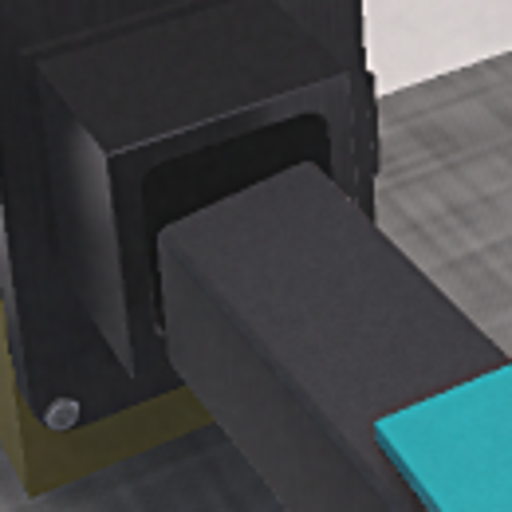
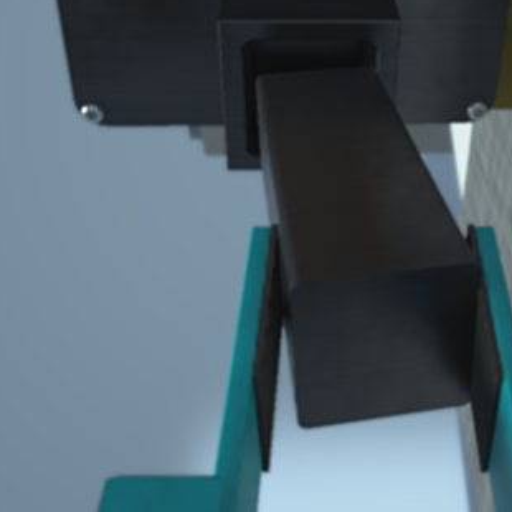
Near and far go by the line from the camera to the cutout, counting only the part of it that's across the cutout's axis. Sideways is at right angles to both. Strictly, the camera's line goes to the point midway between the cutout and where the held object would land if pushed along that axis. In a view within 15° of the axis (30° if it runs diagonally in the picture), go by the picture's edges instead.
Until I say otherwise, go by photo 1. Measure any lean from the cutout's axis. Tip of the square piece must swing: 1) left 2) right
2
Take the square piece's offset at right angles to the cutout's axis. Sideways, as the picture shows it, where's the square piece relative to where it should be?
Too far left
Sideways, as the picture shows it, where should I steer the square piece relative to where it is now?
Further right
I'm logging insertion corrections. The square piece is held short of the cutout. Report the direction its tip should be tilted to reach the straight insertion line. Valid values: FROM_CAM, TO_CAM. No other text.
FROM_CAM
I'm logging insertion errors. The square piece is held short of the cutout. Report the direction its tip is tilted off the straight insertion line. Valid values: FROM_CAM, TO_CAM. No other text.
TO_CAM
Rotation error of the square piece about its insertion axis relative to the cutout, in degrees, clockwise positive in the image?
-2
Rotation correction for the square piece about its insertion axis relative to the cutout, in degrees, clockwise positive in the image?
+2
